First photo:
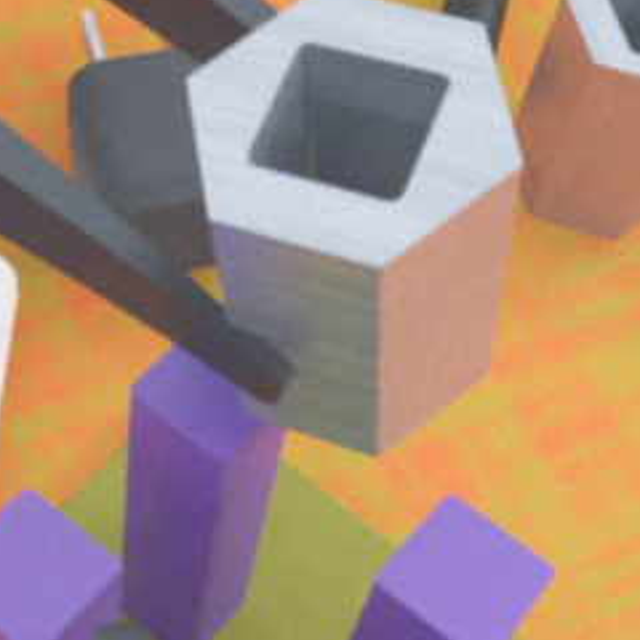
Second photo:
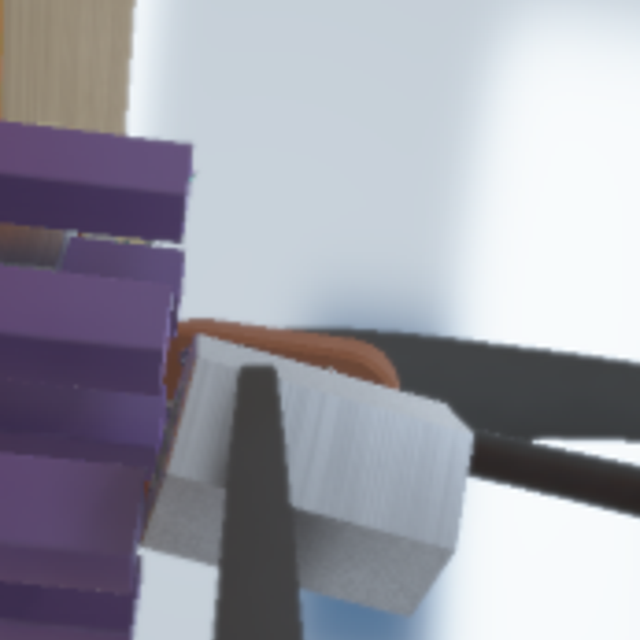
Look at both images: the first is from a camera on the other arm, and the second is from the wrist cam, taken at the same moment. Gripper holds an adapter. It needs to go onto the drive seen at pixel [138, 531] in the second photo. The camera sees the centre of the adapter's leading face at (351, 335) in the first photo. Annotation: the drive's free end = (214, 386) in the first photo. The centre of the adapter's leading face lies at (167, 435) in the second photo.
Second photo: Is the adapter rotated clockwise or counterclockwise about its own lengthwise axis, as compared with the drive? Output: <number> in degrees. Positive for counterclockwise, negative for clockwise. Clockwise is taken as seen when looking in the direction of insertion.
17
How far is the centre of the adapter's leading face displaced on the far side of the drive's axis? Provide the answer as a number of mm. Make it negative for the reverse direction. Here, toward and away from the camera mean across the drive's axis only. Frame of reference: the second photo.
-8
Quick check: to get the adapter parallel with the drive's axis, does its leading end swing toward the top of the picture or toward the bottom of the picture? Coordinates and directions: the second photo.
Down
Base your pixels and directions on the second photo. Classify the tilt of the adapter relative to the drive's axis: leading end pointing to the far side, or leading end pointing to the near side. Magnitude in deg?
Near side, 5°
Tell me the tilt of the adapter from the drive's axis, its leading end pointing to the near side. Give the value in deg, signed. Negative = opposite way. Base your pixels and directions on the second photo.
5
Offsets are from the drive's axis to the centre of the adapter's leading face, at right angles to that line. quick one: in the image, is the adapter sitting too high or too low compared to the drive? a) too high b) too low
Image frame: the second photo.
a
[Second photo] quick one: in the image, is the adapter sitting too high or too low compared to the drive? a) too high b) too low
a
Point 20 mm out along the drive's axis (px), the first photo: (231, 271)
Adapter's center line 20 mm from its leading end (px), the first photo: (350, 224)
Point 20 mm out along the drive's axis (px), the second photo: (289, 547)
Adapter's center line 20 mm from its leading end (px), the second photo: (318, 476)
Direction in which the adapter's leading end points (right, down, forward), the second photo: [-0.96, -0.28, -0.11]
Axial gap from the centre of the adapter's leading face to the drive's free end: 3 mm
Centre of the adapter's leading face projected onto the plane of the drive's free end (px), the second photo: (147, 433)
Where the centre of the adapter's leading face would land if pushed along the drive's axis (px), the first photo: (347, 348)
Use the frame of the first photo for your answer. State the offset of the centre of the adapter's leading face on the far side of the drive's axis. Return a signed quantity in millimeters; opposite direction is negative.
8
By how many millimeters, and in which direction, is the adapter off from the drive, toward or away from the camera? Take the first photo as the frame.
8 mm away from the camera
